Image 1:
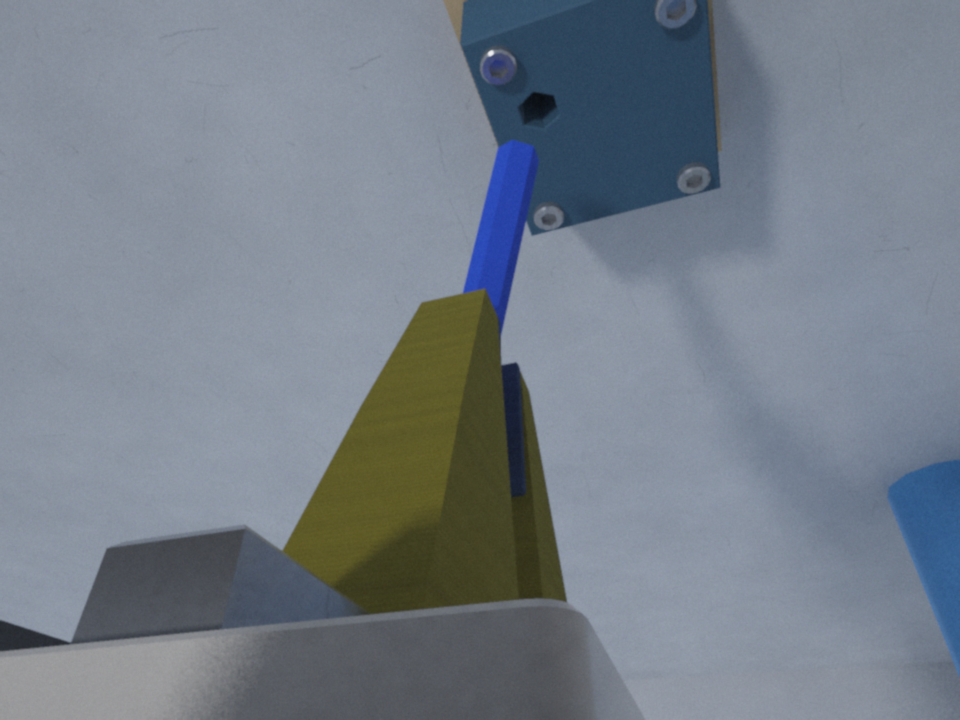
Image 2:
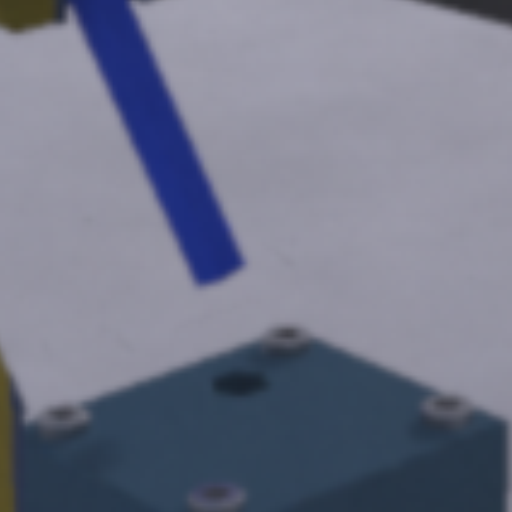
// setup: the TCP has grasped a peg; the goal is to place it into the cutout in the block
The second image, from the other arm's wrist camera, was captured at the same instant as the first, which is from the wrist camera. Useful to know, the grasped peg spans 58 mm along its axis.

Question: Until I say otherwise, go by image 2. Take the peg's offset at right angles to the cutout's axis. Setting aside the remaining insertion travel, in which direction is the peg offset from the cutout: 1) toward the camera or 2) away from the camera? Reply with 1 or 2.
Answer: 2

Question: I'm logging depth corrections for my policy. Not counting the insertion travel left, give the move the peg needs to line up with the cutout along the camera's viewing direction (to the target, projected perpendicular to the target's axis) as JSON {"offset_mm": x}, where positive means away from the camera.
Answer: {"offset_mm": -4}

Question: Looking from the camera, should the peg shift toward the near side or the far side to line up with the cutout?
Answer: Near side

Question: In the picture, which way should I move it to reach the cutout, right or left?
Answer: right

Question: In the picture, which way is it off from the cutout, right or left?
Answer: left

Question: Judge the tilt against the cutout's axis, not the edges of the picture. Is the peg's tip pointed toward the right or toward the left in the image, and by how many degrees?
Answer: Toward the right, 21°

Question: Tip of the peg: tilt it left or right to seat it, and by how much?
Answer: Left by 21°

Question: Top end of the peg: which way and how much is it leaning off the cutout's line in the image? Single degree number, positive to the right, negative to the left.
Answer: -21°

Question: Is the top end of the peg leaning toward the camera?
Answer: No

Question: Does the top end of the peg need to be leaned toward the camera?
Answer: Yes
